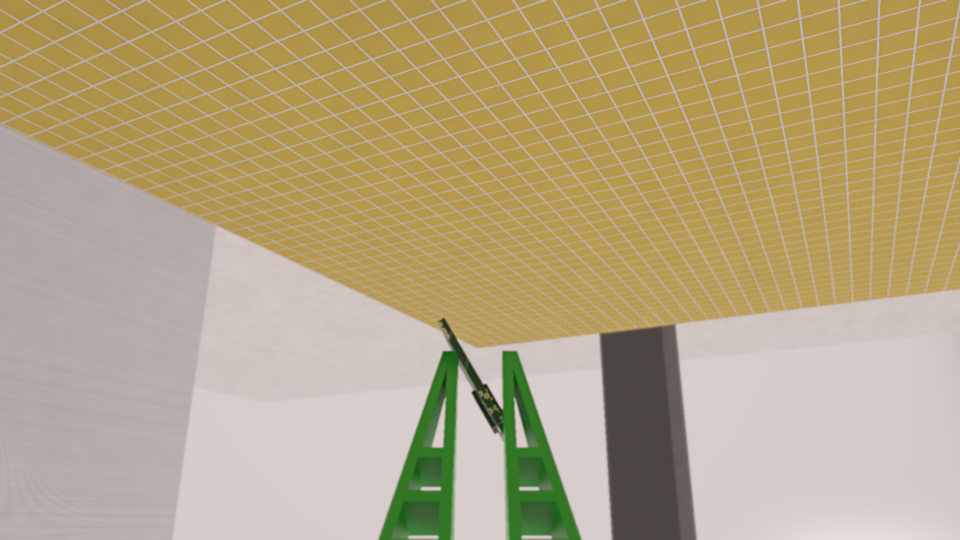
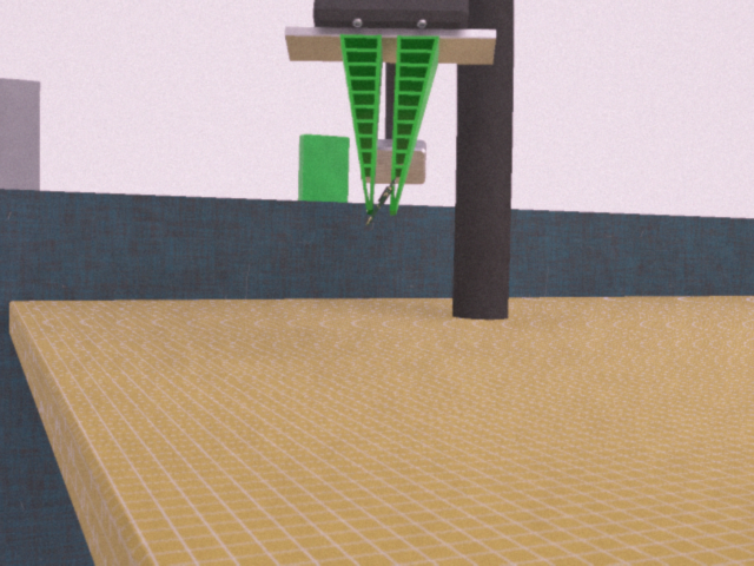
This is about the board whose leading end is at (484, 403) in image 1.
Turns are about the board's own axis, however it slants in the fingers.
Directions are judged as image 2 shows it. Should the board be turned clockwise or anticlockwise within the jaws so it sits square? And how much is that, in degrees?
30° anticlockwise
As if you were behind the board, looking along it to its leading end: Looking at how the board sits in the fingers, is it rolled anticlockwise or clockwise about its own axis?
Anticlockwise
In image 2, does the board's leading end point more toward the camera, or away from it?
Toward
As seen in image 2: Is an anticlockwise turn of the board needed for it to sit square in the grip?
Yes
